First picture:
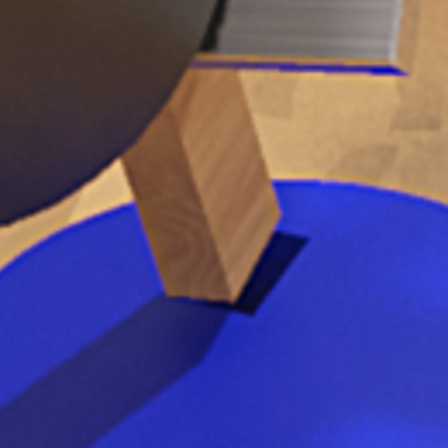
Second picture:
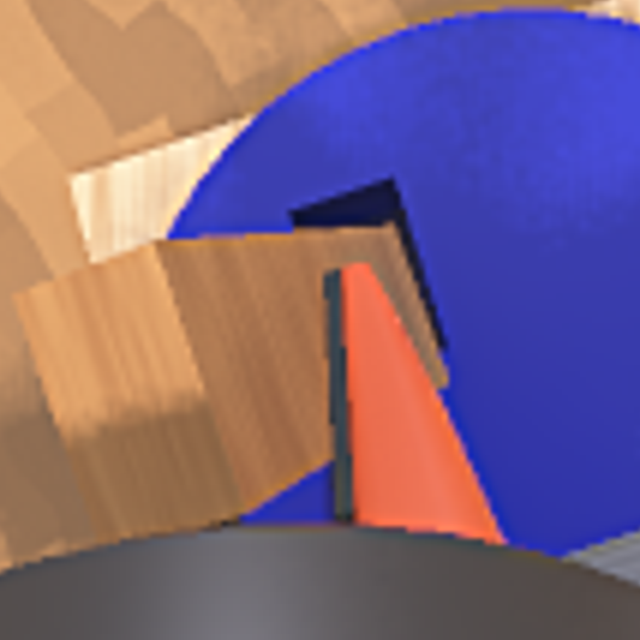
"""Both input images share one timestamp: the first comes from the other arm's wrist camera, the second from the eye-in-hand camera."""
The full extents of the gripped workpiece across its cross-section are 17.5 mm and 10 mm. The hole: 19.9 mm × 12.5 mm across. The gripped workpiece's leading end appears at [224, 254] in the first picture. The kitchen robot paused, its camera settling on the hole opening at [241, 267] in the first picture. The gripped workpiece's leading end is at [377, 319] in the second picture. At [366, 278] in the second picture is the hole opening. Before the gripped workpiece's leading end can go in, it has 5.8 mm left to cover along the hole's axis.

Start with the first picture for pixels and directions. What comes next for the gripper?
Tilt the gripped workpiece's top 12° right and 4° farther from the camera, pivoting on its leading end. Move the gripped workpiece 2.2 mm right and 5.1 mm farther from the camera. Then guide it straight in.
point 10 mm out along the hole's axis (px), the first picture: [238, 206]
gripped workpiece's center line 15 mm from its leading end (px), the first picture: [196, 168]
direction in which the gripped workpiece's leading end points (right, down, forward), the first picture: [0.27, 0.72, 0.64]
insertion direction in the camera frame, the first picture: [0.07, 0.79, 0.61]
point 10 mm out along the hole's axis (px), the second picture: [354, 264]
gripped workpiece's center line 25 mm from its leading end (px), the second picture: [318, 339]
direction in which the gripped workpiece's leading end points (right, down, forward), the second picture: [0.30, -0.02, 0.95]
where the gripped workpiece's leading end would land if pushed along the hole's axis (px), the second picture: [384, 326]
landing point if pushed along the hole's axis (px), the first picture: [226, 289]
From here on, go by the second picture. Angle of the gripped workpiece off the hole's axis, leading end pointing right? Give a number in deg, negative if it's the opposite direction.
6
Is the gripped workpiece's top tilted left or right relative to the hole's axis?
left
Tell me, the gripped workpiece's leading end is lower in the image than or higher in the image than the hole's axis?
lower
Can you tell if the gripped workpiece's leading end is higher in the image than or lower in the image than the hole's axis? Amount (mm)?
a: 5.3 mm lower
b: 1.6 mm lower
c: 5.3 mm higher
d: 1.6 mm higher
a
